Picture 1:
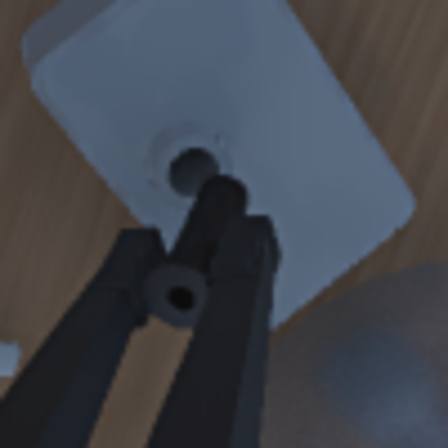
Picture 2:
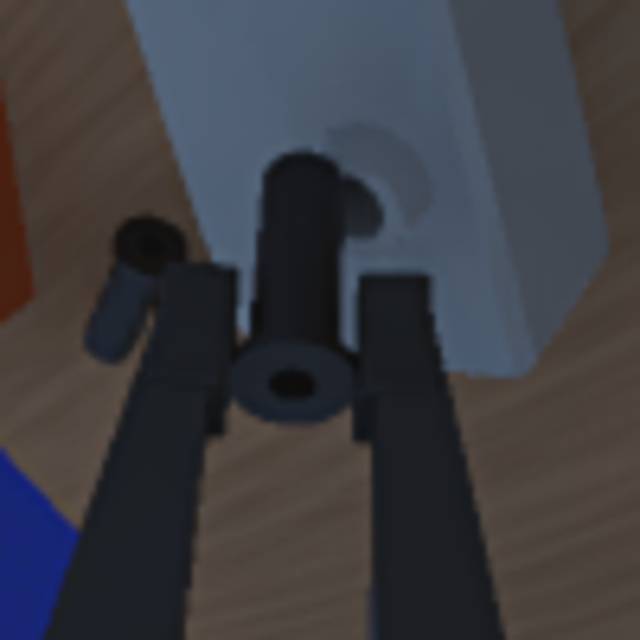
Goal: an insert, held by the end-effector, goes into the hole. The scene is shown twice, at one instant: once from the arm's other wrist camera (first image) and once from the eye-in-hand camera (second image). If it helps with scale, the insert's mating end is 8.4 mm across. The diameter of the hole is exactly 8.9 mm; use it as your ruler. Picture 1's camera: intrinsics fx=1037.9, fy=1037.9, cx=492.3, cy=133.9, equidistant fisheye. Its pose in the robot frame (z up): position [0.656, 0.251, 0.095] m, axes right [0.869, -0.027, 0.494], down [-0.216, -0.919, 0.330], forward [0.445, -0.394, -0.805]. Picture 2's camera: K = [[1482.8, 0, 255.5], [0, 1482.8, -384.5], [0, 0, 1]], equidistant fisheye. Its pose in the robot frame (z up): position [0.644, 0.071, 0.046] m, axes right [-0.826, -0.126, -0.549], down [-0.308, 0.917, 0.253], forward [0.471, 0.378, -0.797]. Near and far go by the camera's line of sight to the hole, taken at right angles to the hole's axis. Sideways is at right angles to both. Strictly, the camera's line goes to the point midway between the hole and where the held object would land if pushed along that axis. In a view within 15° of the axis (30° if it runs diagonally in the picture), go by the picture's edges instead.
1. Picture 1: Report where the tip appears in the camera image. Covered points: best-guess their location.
[224, 196]
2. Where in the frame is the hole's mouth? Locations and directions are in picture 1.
[193, 173]
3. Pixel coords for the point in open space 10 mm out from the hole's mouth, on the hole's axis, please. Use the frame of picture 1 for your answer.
[209, 196]
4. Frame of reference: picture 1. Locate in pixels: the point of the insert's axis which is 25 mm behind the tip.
[187, 284]
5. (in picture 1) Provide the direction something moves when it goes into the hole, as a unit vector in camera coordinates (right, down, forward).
[-0.49, -0.33, 0.80]
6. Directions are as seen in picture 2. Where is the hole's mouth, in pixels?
[346, 206]
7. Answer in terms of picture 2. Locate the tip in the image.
[303, 182]
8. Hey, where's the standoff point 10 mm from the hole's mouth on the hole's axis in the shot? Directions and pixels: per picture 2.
[295, 260]
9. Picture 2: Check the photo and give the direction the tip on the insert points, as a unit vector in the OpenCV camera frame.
[0.06, -0.31, 0.95]
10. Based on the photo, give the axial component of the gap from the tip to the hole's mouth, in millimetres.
3.5 mm
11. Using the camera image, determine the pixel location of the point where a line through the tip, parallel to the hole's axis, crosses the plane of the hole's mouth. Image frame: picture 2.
[321, 164]
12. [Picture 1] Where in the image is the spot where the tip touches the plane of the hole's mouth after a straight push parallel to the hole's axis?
[218, 188]
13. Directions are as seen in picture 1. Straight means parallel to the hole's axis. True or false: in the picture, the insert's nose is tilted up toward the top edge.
True
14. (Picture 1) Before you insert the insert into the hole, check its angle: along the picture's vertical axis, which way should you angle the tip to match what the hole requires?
Down
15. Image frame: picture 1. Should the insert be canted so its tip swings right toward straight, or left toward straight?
Left
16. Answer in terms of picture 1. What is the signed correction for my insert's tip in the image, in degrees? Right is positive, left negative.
-29.4°
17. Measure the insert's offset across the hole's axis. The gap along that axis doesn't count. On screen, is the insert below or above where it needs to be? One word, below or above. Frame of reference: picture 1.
below
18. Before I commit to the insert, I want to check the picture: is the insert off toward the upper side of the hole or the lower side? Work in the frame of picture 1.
It's off toward the lower side in the picture.
